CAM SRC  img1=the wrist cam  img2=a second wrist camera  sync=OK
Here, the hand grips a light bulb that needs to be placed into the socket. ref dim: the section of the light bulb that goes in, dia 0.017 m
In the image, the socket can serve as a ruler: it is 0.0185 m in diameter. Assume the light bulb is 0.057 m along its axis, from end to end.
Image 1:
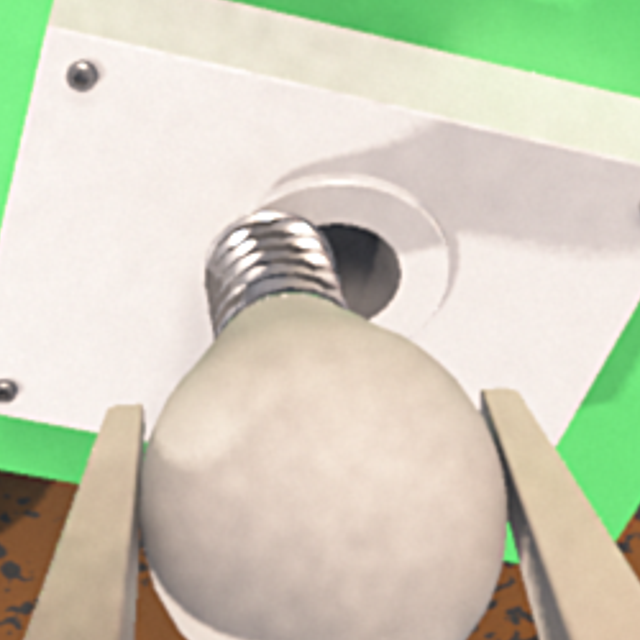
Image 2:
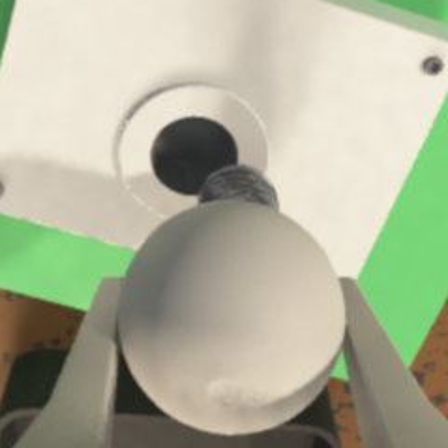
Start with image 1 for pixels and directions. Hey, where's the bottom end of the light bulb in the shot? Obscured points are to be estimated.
(266, 260)
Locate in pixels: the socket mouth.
(333, 277)
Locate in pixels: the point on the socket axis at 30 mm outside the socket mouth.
(359, 449)
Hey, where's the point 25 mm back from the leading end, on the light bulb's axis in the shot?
(298, 401)
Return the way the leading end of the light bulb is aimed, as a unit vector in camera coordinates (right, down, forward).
[-0.10, -0.47, 0.88]
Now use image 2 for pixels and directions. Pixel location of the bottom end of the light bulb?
(238, 199)
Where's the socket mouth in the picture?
(194, 157)
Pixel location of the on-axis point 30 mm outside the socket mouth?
(196, 231)
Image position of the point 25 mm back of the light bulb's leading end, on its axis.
(233, 266)
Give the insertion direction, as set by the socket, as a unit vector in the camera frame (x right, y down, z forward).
[0.00, -0.40, 0.92]
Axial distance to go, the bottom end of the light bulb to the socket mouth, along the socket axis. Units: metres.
0.005 m
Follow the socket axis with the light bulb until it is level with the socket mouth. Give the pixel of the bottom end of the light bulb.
(236, 188)
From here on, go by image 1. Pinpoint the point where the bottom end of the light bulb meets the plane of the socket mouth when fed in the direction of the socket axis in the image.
(264, 237)
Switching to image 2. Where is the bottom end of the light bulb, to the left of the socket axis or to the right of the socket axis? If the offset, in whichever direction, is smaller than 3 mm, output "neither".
right
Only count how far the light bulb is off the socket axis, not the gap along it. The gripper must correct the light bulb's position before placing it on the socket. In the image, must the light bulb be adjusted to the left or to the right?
To the left
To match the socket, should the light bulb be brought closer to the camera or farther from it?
Closer
